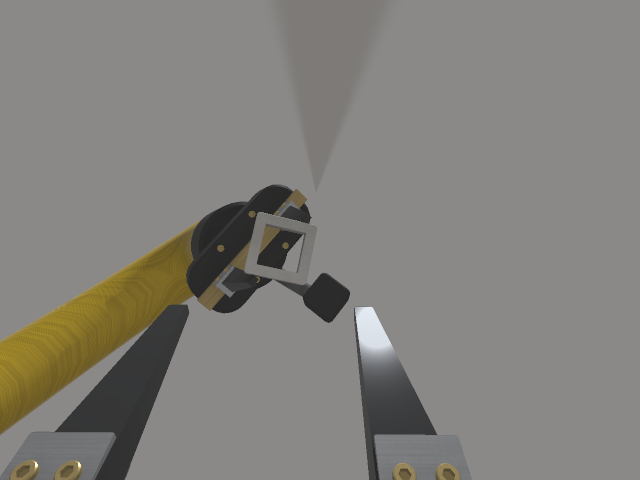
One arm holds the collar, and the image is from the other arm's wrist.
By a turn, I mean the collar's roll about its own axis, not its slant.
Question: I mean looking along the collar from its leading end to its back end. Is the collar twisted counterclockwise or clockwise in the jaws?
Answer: counterclockwise

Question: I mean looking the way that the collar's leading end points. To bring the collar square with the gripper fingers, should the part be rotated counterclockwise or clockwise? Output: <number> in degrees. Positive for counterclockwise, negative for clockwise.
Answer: 28
